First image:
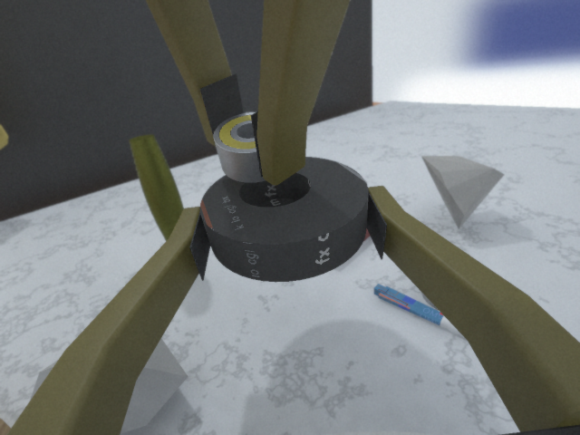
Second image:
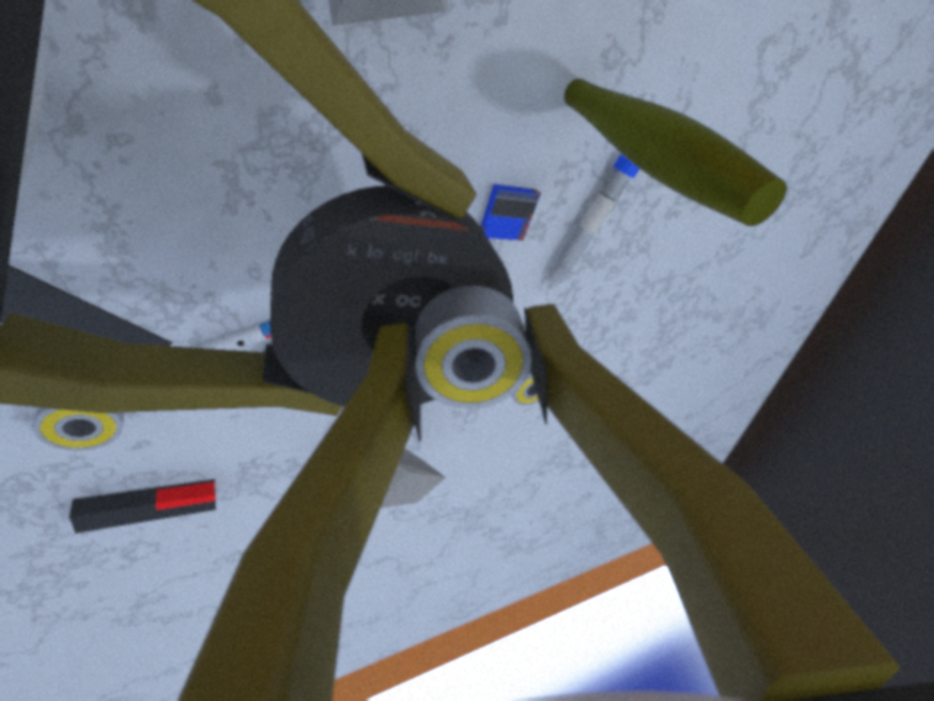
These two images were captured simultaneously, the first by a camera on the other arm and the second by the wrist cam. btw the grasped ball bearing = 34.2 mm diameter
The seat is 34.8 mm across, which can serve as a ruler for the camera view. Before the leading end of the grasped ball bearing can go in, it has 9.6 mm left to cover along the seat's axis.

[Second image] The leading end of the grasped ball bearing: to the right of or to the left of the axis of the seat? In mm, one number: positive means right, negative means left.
14.9
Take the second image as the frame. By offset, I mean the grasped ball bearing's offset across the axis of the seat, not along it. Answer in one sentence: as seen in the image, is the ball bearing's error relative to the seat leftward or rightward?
Its error is rightward.
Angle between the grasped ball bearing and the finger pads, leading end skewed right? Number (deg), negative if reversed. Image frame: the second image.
0
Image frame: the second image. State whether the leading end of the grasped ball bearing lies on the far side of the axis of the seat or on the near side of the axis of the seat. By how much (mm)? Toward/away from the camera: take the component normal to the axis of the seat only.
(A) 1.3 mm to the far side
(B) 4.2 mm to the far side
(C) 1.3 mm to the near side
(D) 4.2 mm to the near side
B
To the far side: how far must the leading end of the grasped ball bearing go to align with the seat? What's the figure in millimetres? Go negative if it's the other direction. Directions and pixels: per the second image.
-4.2
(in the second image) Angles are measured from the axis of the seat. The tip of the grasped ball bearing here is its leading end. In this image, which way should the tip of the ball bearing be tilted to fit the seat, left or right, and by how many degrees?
Left, 10 degrees
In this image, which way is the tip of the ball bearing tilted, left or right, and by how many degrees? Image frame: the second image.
Right, 10 degrees
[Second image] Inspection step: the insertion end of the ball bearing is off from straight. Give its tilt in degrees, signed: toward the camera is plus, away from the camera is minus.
-9°
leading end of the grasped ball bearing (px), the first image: (255, 160)
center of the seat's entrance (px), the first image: (274, 187)
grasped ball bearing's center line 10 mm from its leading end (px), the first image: (252, 143)
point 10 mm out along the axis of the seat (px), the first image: (272, 168)
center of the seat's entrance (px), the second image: (415, 322)
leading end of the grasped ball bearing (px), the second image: (469, 333)
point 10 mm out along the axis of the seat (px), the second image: (422, 341)
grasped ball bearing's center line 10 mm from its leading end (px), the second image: (472, 352)
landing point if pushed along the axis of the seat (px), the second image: (461, 315)
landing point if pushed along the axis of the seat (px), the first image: (258, 177)
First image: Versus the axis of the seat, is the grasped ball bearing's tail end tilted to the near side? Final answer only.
yes
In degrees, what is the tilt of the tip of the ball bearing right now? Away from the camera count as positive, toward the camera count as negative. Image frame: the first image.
+13°
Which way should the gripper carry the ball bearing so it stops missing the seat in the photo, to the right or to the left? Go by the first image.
It should carry it to the right.
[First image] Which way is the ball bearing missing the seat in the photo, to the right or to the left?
It's missing it to the left.
